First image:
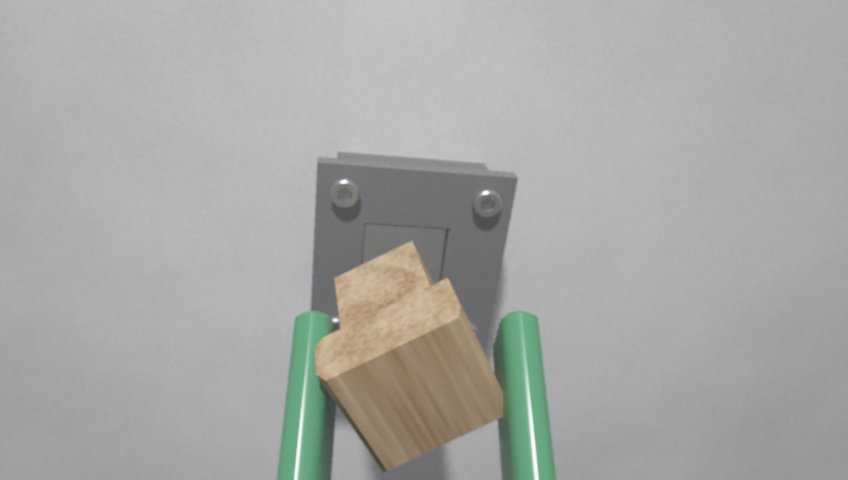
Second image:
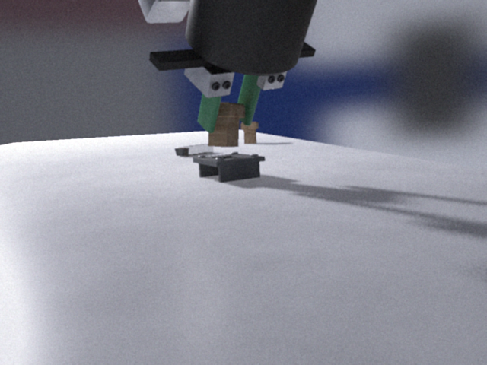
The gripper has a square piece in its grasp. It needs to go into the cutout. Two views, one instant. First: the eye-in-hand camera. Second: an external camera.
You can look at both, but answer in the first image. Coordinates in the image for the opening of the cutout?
(403, 264)

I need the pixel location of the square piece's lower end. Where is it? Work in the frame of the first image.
(391, 292)

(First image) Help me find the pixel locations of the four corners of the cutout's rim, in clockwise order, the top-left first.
(365, 224), (449, 230), (438, 302), (359, 298)

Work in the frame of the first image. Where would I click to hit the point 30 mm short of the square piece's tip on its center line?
(419, 393)

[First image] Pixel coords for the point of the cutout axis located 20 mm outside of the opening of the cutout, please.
(411, 316)

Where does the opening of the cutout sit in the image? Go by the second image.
(226, 157)

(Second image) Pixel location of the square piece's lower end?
(223, 146)

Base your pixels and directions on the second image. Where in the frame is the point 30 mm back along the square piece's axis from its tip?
(224, 104)

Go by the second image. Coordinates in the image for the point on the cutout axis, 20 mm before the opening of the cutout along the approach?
(224, 130)

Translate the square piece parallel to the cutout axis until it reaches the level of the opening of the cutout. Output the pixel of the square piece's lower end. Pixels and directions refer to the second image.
(224, 157)

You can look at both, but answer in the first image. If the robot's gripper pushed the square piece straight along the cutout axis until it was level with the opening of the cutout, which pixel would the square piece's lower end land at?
(389, 272)

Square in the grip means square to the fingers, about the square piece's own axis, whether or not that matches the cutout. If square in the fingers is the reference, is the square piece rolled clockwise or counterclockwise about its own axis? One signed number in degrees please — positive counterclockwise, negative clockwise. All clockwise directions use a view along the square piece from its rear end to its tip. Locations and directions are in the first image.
24

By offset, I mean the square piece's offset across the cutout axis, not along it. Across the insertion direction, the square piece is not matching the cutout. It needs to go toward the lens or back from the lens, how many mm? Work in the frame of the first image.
Toward the lens, 1.2 mm.

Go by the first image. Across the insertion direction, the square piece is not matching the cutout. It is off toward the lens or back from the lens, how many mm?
Back from the lens, 1.2 mm.

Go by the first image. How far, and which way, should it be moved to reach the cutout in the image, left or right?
3.2 mm right

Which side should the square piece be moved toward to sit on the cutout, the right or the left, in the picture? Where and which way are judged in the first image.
right

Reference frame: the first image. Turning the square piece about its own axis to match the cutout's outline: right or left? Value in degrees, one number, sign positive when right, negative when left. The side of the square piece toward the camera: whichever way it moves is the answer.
30

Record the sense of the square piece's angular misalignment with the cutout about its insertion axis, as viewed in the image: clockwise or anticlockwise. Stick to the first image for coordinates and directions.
anticlockwise

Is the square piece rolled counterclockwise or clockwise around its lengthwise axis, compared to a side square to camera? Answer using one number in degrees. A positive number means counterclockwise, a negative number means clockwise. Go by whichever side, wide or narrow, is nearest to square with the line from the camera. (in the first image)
11

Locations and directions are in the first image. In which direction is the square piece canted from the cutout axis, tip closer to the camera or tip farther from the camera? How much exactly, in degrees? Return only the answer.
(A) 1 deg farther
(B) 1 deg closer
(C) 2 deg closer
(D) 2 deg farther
C

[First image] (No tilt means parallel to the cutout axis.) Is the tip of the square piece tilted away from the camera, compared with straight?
No

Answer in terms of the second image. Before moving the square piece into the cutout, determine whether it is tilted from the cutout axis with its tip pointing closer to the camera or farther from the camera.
closer

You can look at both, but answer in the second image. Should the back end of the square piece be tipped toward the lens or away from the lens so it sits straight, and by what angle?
Toward the lens, 2°

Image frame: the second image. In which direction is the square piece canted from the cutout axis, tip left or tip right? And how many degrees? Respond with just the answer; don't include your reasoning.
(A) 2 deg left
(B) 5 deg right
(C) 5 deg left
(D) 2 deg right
C

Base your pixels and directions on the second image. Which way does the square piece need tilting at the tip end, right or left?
Right

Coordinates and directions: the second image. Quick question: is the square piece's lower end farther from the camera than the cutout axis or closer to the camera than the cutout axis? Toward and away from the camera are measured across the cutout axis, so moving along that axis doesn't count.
closer

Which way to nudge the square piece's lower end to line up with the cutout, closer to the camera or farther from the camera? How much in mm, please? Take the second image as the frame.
farther, 2.9 mm
